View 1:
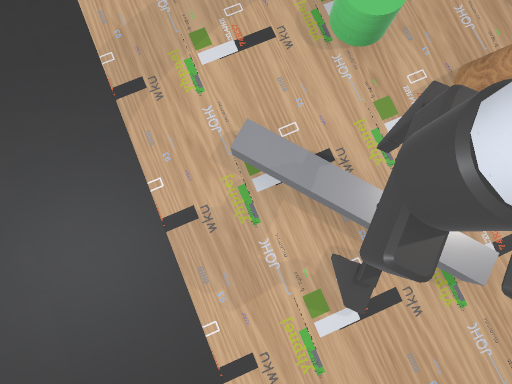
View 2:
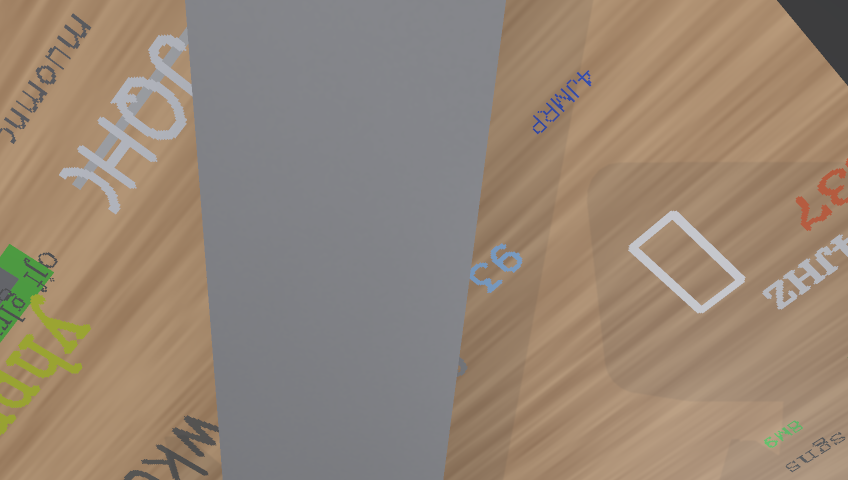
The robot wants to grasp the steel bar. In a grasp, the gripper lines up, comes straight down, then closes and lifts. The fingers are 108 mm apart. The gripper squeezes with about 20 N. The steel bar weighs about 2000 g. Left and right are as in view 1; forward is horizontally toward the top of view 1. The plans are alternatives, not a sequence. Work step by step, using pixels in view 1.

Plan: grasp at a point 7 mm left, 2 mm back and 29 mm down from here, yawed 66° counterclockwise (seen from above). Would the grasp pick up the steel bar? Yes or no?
Open fingertips: (307, 168) and (380, 246)
Their height above the table: 4 mm
Way in: a finger hits the steel bar at (307, 165).
Answer: No

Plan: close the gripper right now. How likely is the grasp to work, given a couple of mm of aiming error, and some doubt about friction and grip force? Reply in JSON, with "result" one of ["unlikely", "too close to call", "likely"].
Open fingertips: (338, 256) and (381, 150)
Their height above the table: 33 mm
Way in: clear.
Between the pads: nothing. They close 4 mm short of it.
Answer: {"result": "unlikely"}
